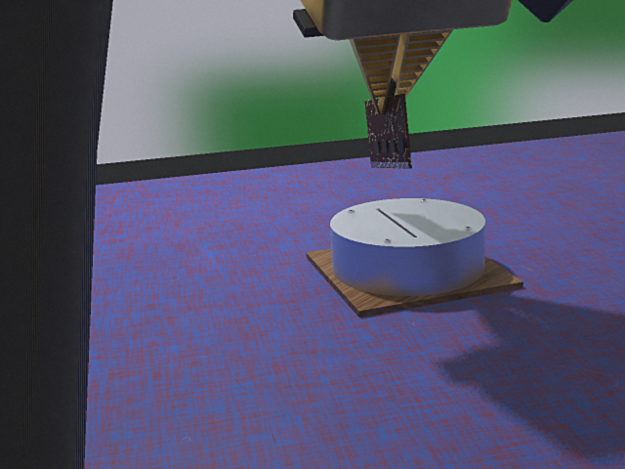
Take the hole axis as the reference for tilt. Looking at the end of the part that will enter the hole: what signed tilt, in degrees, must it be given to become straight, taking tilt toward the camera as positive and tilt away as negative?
-11°
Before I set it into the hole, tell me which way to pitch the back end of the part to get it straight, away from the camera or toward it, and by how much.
Toward the camera by 11°
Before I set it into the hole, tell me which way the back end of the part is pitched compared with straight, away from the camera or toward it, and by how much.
Away from the camera by 11°
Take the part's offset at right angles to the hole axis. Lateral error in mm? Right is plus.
-2.9 mm
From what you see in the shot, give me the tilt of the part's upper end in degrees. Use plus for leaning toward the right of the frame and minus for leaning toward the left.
-4°
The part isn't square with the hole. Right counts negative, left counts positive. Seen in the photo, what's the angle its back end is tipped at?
4°
